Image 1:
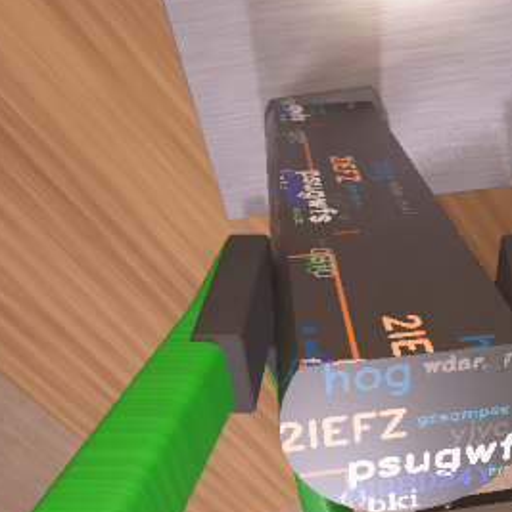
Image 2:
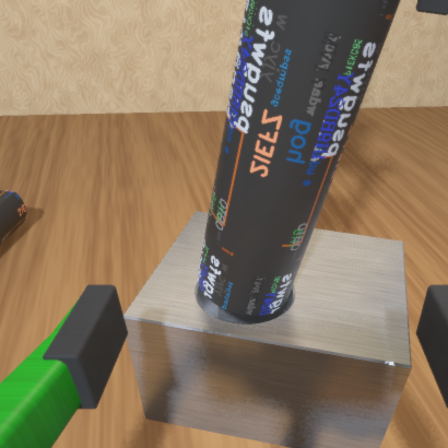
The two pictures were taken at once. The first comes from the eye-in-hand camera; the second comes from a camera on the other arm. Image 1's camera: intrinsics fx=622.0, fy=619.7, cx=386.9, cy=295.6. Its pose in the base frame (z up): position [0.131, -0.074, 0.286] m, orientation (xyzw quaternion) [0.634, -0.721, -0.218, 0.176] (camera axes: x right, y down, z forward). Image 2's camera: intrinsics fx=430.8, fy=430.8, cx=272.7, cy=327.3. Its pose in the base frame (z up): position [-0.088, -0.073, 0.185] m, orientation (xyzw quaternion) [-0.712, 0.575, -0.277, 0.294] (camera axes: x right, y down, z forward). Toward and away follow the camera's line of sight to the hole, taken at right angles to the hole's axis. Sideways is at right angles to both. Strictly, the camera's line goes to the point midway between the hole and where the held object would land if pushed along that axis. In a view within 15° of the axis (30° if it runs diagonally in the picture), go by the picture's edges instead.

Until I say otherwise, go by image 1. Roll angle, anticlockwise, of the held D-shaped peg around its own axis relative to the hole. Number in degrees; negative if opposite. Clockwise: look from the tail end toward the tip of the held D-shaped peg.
-8

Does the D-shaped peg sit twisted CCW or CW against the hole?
It sits twisted 8° CW.

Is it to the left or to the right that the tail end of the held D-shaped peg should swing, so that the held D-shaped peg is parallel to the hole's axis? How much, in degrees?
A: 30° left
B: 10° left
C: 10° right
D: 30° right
B

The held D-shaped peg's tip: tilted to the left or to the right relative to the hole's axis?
Left

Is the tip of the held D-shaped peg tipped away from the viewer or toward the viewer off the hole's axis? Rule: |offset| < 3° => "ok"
Away
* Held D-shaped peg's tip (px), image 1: x=324, y=137
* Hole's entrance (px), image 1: x=327, y=131
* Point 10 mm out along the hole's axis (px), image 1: x=324, y=140
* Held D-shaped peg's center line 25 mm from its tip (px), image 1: x=331, y=158
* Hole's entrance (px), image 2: x=245, y=290
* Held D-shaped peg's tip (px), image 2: x=244, y=283
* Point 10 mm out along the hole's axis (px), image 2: x=245, y=272
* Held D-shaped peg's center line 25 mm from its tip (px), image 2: x=256, y=236
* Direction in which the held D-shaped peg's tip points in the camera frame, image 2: [-0.26, 0.69, 0.68]
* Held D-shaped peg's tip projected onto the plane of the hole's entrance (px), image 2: x=243, y=291
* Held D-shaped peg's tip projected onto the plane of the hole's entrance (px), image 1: x=325, y=133

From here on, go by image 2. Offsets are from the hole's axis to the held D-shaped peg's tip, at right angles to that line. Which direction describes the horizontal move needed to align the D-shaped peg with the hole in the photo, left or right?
Right

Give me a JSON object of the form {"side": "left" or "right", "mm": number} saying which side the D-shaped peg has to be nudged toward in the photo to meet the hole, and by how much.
{"side": "right", "mm": 0.7}
